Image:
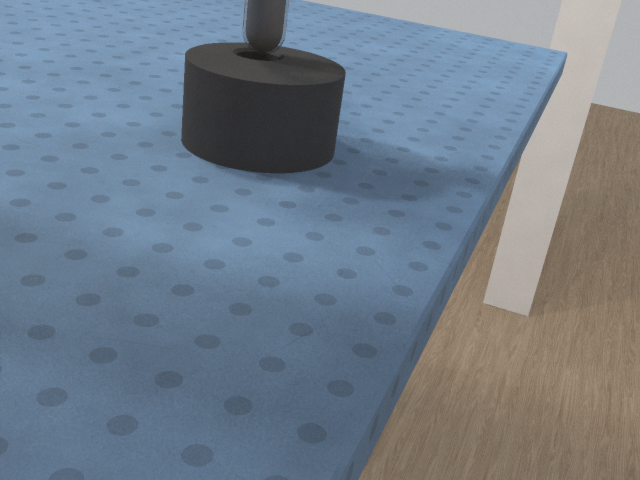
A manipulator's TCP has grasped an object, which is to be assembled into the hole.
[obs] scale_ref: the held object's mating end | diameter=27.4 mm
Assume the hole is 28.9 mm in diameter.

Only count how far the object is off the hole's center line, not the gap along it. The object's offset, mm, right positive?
2.2 mm
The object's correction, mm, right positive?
-2.2 mm
